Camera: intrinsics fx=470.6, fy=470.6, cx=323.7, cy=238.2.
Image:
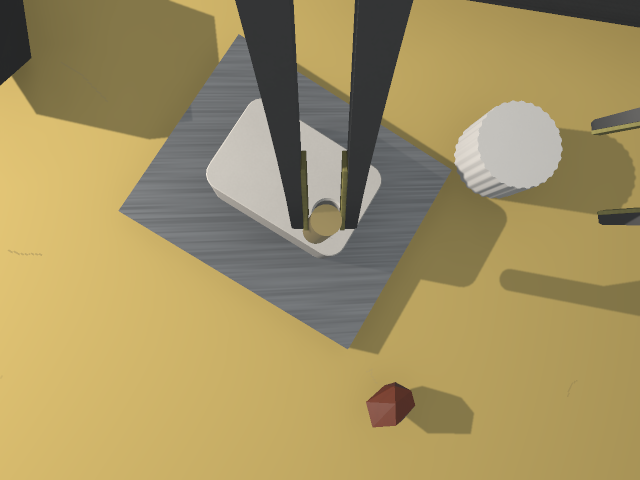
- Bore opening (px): (327, 214)
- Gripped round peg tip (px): (315, 230)
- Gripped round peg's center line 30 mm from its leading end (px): (325, 220)
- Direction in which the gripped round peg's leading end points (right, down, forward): [-0.11, 0.08, 0.99]
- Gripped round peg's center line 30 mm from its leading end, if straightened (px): (325, 220)
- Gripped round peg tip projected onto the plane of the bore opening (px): (312, 234)
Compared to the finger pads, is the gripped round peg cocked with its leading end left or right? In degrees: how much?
Left, 7°
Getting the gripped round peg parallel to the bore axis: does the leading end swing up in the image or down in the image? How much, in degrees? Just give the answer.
0°
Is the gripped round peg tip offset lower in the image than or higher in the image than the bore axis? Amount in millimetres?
Lower, 8 mm
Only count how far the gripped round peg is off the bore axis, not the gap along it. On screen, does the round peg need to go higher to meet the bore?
Yes
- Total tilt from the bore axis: 0°
